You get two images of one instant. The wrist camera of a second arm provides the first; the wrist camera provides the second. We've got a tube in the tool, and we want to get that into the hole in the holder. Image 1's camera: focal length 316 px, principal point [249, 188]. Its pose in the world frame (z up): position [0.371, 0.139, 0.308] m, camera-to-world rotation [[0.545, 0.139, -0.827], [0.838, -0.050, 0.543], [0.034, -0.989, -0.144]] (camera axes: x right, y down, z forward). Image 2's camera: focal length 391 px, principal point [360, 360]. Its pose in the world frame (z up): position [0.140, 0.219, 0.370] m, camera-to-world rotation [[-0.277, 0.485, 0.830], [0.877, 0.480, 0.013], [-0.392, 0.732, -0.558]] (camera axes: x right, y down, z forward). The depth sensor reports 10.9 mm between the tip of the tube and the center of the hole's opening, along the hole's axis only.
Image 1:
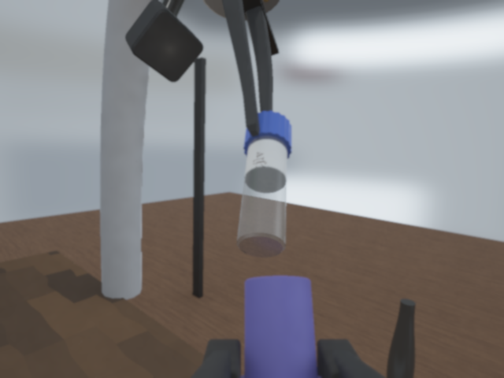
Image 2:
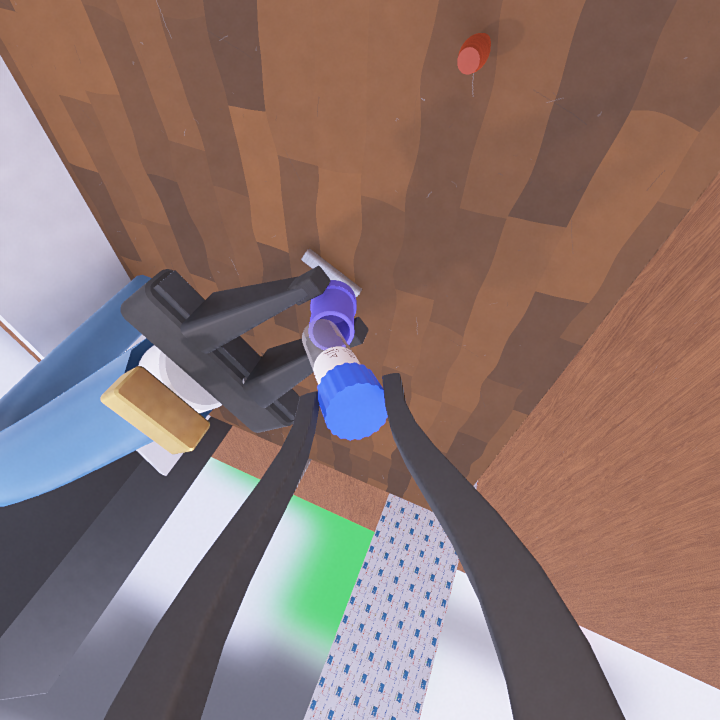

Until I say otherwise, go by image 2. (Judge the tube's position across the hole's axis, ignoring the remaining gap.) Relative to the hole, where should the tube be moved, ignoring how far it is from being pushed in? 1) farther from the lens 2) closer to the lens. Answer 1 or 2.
1

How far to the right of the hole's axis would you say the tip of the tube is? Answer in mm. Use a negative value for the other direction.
-5

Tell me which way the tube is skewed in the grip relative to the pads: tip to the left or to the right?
Left

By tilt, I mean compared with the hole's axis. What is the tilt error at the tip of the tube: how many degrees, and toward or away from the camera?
7° away from the camera

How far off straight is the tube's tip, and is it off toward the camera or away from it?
7°, away from the camera

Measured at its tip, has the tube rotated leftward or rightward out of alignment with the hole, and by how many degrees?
Leftward, 14°

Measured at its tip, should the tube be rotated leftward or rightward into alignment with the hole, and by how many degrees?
Rightward, 14°
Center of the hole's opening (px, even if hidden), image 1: [277, 280]
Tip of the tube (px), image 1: [260, 247]
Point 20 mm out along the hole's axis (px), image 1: [275, 223]
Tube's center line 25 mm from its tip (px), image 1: [264, 190]
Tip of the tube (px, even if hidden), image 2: [320, 336]
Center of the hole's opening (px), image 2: [331, 332]
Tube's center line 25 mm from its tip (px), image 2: [332, 360]
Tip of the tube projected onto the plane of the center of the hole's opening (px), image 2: [322, 325]
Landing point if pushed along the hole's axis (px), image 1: [261, 279]
